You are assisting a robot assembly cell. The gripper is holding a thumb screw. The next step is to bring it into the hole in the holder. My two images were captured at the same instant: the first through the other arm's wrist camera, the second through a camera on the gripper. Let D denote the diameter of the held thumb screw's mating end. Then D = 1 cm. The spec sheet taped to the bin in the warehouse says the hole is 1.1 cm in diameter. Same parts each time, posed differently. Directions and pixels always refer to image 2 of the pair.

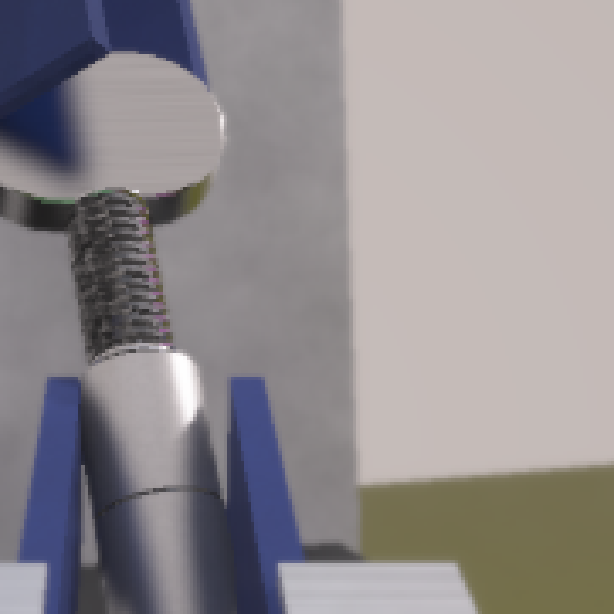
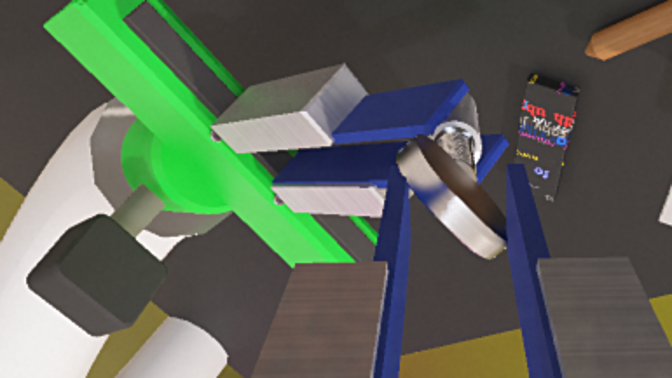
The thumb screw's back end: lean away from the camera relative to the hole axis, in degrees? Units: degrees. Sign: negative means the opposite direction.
0
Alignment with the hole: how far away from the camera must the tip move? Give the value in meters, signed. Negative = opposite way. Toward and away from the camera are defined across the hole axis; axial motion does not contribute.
0.0000
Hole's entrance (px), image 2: (454, 147)
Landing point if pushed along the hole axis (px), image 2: (454, 147)
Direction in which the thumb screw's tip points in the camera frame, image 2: [-0.03, -0.39, 0.92]

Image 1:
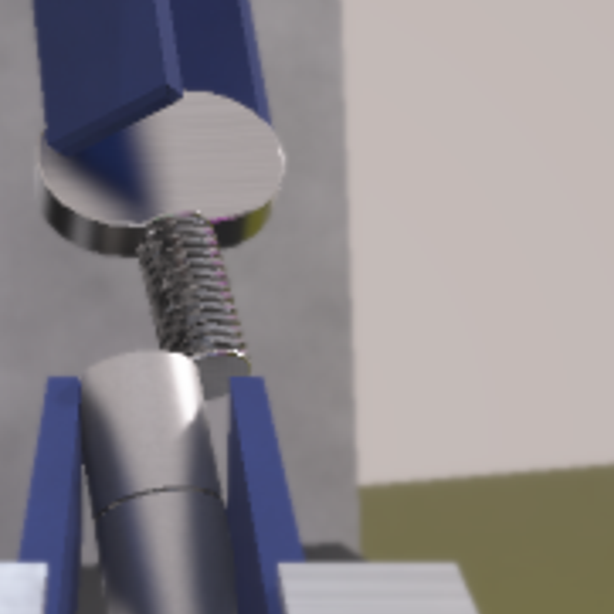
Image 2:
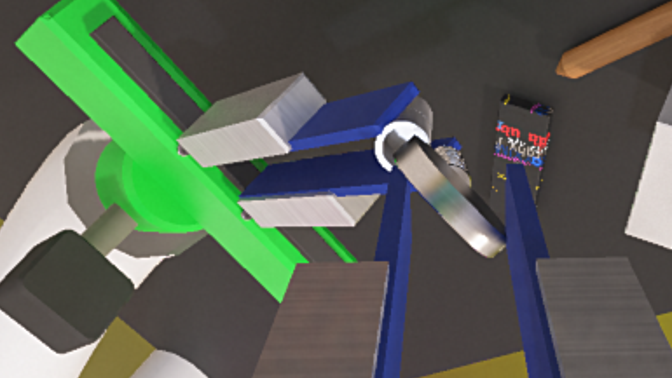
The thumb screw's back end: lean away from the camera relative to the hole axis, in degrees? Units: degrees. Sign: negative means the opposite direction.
-4
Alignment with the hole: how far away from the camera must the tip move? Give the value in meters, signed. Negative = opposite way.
-0.0024
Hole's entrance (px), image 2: (402, 148)
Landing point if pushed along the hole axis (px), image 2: (445, 161)
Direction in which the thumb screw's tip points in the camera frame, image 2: [-0.08, -0.27, 0.96]

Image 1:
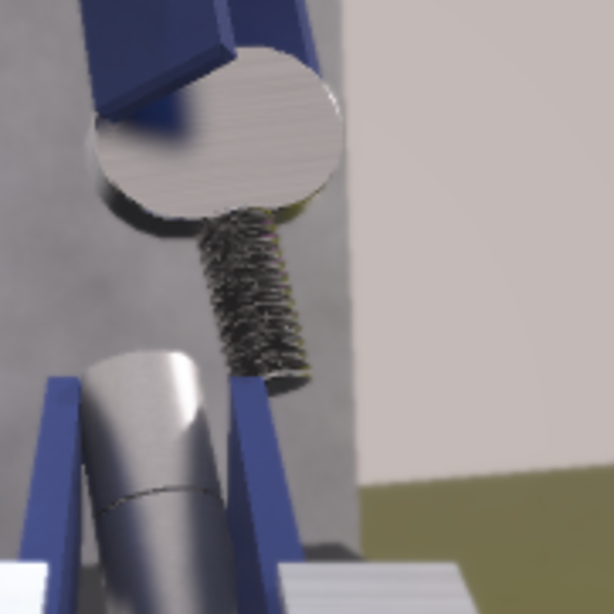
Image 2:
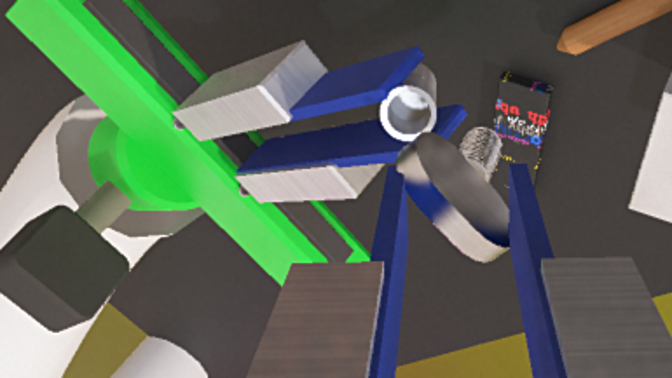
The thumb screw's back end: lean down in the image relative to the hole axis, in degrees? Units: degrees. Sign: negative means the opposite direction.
5
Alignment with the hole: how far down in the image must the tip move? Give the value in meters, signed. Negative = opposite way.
-0.0074
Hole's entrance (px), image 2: (408, 113)
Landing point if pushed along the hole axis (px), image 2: (482, 142)
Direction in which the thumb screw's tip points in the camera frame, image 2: [0.19, -0.42, 0.89]

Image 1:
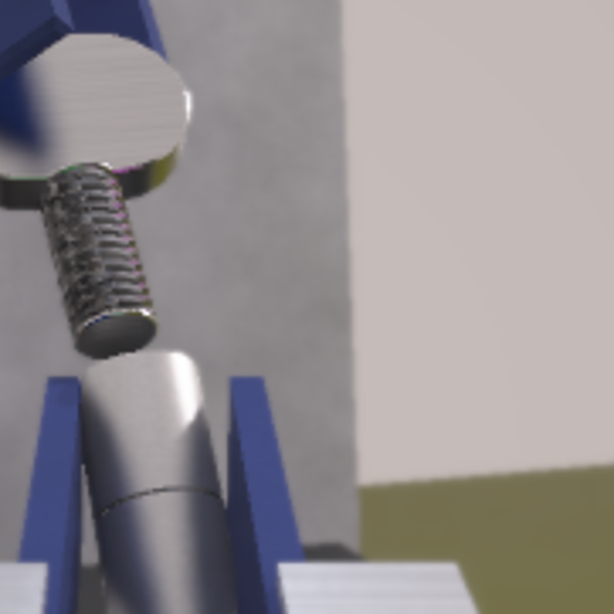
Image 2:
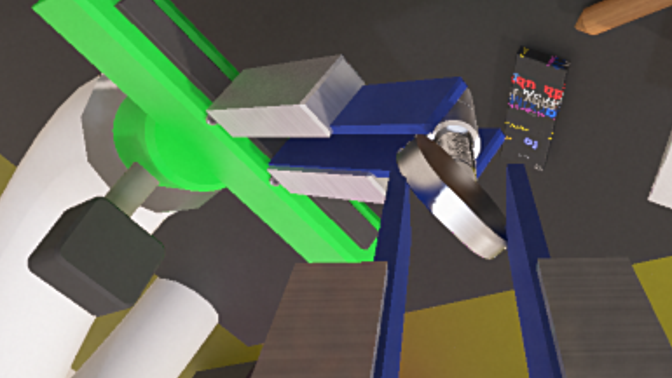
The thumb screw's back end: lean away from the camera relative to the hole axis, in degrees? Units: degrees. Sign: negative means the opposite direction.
-4
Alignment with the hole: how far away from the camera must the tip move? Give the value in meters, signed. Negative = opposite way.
0.0014
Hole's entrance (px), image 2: (453, 145)
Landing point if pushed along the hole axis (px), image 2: (453, 140)
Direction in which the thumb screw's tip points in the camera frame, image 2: [-0.03, -0.39, 0.92]
